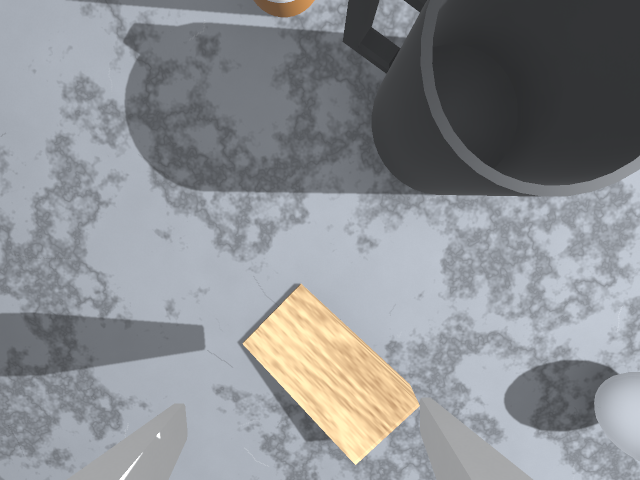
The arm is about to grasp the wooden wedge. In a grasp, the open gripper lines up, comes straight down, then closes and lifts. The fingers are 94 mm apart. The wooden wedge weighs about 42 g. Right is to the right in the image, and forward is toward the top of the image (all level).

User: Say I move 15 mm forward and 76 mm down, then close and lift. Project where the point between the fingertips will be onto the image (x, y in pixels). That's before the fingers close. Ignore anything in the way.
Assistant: (309, 314)

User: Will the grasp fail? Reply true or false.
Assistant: true

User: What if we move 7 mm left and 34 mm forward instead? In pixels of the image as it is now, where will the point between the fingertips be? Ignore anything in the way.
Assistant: (284, 335)

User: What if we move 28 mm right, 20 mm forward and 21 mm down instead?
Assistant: (367, 346)

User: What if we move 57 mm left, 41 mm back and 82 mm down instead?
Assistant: (224, 392)

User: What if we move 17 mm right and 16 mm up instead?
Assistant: (348, 445)
